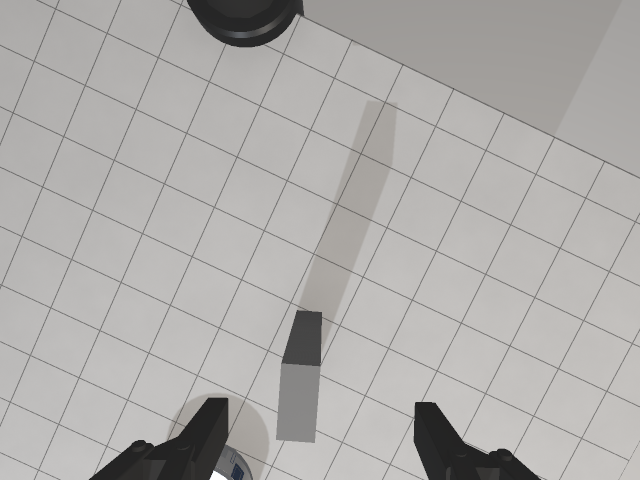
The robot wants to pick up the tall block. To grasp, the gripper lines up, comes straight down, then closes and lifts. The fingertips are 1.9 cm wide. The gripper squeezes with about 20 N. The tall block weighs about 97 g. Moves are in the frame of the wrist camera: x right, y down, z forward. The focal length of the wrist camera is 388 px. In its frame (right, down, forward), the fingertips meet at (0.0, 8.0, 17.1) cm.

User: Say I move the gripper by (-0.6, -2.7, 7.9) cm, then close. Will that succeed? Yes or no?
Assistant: No

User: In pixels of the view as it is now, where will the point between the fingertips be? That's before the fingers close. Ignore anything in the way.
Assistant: (311, 321)

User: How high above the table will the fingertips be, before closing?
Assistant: 7.6 cm
